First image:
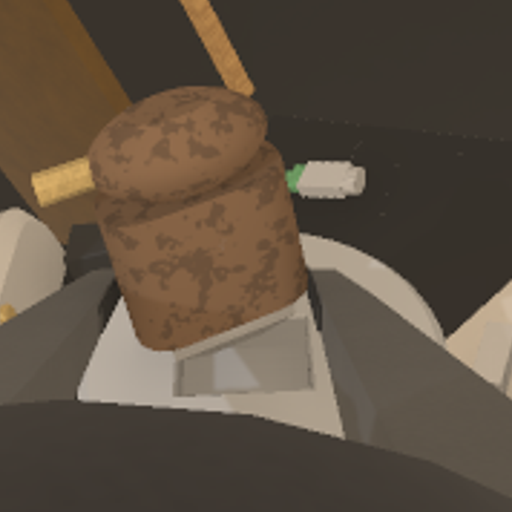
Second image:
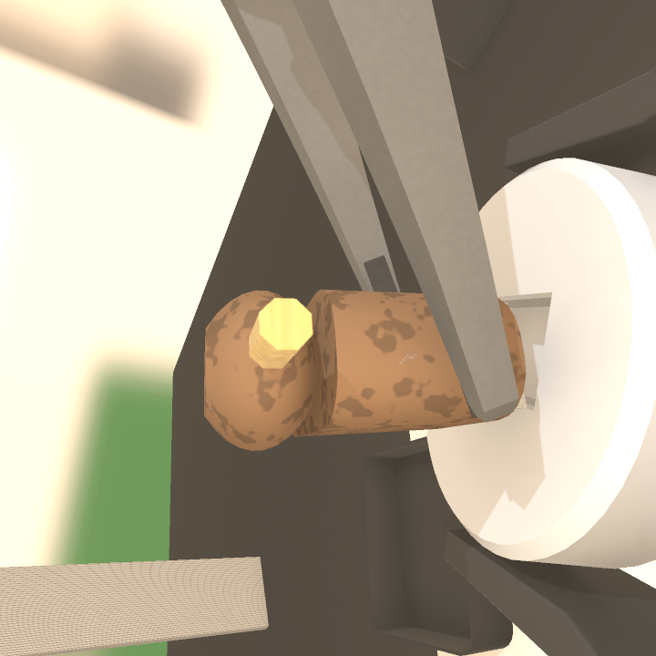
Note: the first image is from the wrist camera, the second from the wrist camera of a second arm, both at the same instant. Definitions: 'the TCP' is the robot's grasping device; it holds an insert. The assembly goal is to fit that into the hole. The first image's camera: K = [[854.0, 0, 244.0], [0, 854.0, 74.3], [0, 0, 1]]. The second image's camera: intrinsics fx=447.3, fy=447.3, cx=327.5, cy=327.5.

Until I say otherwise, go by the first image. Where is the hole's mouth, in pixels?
(243, 353)
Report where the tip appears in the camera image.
(230, 332)
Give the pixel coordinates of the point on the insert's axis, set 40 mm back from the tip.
(177, 144)
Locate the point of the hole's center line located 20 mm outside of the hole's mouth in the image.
(235, 271)
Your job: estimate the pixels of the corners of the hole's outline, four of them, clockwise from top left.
(180, 322), (304, 315), (311, 386), (176, 394)
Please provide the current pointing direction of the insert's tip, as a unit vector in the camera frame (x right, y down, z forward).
[0.21, 0.90, 0.38]
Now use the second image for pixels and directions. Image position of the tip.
(496, 368)
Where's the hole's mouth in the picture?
(499, 346)
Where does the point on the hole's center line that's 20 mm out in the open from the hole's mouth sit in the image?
(389, 328)
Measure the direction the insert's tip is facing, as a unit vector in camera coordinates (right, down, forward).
[0.96, 0.01, 0.27]
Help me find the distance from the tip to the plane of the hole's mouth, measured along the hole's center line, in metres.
0.001 m
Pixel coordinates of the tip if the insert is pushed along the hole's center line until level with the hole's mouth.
(503, 369)
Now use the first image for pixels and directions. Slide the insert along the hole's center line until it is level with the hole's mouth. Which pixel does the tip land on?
(230, 337)
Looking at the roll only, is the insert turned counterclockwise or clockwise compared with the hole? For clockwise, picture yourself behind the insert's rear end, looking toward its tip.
counterclockwise
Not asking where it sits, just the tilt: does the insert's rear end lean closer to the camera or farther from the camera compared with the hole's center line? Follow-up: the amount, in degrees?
farther, 8°
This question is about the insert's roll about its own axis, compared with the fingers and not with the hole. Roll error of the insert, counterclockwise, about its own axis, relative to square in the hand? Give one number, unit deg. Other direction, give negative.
+18
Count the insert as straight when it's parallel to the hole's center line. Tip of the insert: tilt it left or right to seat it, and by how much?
Left by 8°
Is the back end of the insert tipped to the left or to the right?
left
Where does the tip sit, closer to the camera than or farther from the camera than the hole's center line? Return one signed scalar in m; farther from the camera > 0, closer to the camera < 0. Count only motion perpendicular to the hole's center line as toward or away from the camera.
+0.004
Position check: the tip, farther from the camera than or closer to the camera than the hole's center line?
farther
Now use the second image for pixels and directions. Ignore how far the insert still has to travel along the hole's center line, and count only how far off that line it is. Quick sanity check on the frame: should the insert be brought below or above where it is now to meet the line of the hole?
Above
